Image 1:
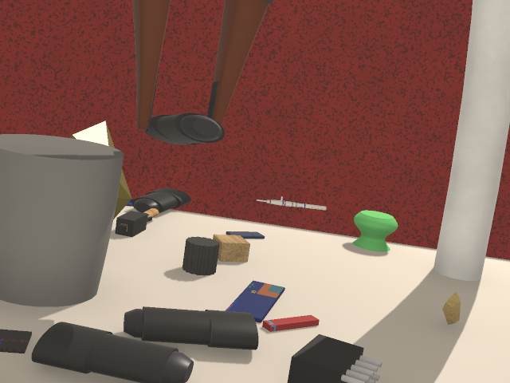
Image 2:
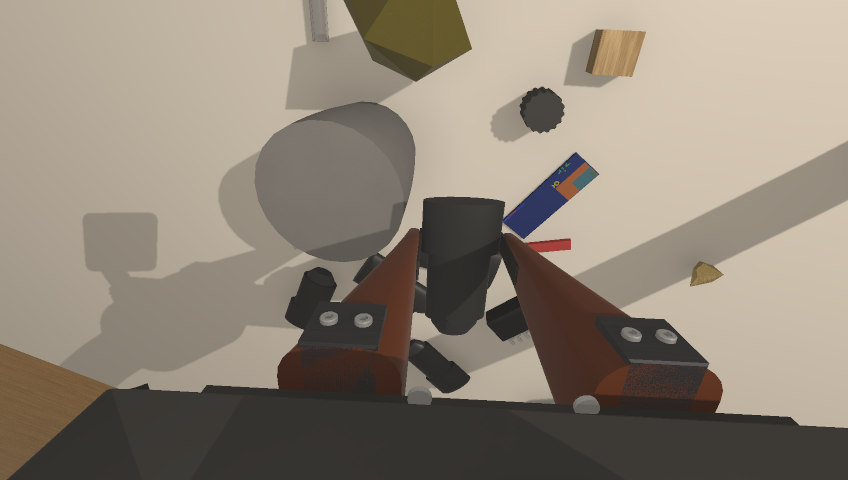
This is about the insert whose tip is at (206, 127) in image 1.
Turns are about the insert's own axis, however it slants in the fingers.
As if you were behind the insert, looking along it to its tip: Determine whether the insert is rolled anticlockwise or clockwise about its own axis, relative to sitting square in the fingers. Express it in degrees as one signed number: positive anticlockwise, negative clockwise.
5
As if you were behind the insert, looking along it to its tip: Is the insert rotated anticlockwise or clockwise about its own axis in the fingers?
Anticlockwise
